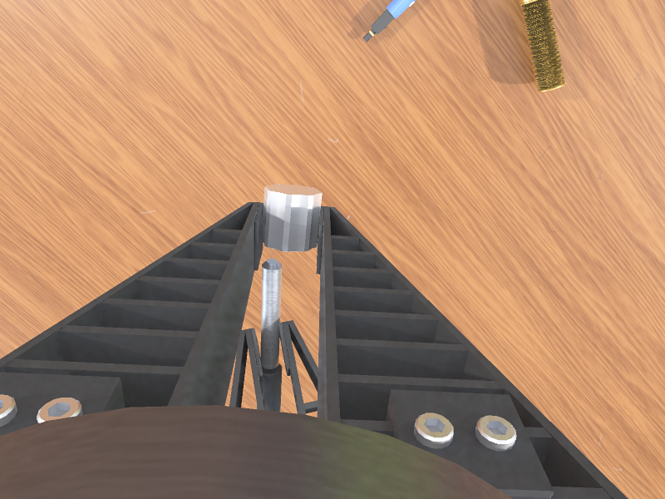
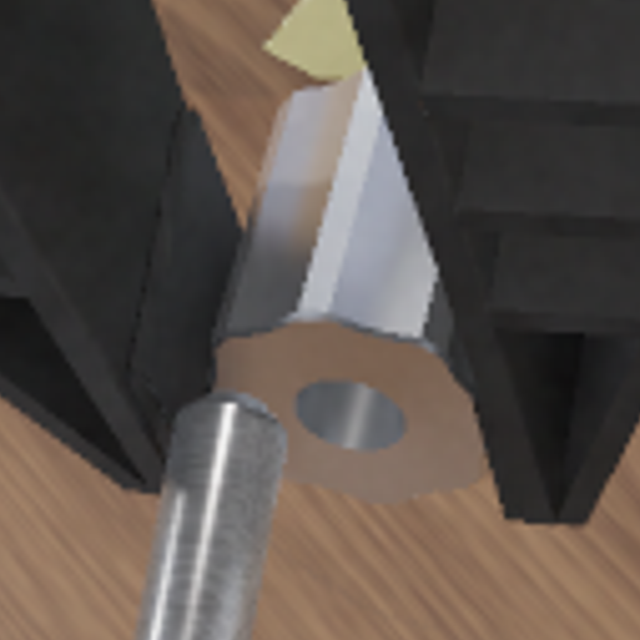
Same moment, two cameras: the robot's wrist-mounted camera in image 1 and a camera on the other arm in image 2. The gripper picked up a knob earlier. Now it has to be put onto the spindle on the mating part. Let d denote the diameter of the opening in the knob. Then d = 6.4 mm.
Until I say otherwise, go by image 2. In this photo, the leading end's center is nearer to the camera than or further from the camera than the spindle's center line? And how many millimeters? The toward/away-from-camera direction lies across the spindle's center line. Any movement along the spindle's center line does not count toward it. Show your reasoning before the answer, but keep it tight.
Image 2: leading end at (349, 415), spindle at (236, 405)
Image 1: leading end at (289, 244), spindle at (272, 261)
Let g be the gap along the axis, d the offset away from image 2's camera, and s the offset to the right in image 2
s ≈ 6.2 mm
In image 2 it looks 0.7 mm out along the axis: 0.9 g - 0.43 d + 0.01 s = 0.7
In image 1 it looks 5.3 mm out along the axis: 0.89 g + 0.45 d + 0.09 s = 5.3
Solving: g = 3.0 mm, d = 4.7 mm
So: Further, 4.7 mm
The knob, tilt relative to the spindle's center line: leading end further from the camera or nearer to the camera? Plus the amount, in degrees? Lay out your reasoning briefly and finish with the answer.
Leading end at (349, 415)
10 mm back along its center line: (387, 272)
If it were straight, that would be at (377, 255)
The difference has a component of 12.8 px further from the camera
At about 8.72 px/mm, that's 12.8 / 8.72 = 1.5 mm
Its tail end leans asin(1.5 / 10) = 9° that way, so its leading end points nearer to the camera
So: Nearer, 9°
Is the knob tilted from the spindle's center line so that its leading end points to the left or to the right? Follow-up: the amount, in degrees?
Left, 4°
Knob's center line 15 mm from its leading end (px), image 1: (292, 196)
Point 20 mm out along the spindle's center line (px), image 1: (273, 198)
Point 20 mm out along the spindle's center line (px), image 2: (296, 79)
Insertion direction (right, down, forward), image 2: [-0.15, 0.95, -0.28]
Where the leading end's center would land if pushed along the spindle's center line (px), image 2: (341, 464)
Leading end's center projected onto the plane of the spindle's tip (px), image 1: (288, 252)
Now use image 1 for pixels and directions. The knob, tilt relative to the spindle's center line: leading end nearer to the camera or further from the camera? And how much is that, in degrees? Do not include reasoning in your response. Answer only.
Nearer, 9°
